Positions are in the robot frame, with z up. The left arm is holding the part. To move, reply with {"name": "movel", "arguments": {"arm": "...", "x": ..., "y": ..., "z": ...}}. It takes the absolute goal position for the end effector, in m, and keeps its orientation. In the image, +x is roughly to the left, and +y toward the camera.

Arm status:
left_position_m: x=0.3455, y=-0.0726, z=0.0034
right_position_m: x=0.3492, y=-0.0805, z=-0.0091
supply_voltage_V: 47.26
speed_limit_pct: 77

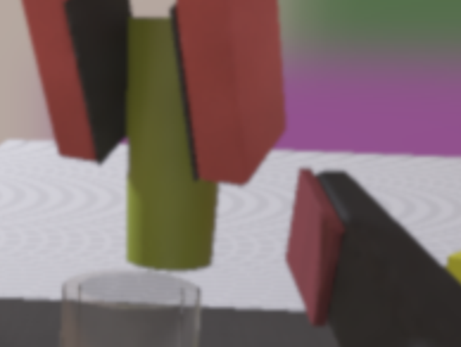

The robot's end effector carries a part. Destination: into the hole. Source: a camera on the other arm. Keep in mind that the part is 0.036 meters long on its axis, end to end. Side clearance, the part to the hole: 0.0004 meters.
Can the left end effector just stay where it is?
{"name": "movel", "arguments": {"arm": "left", "x": 0.3455, "y": -0.0726, "z": 0.0034}}
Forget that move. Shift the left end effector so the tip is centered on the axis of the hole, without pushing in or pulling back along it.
{"name": "movel", "arguments": {"arm": "left", "x": 0.3513, "y": -0.0621, "z": 0.0034}}
